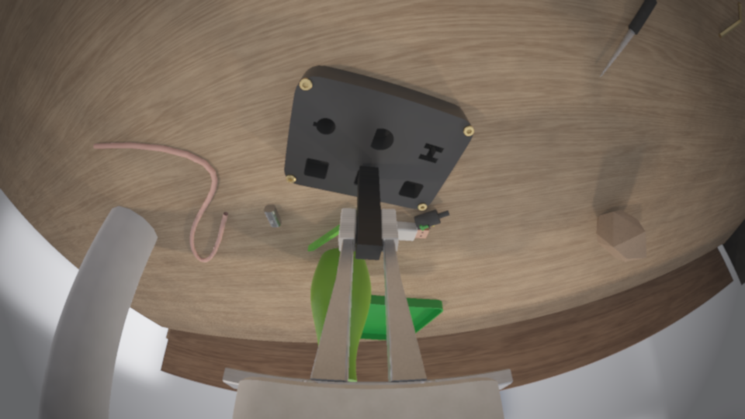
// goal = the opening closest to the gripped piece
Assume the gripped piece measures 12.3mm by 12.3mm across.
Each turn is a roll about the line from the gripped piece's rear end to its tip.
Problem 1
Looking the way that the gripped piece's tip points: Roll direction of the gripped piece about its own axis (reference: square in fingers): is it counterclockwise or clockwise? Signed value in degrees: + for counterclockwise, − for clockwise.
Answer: -6
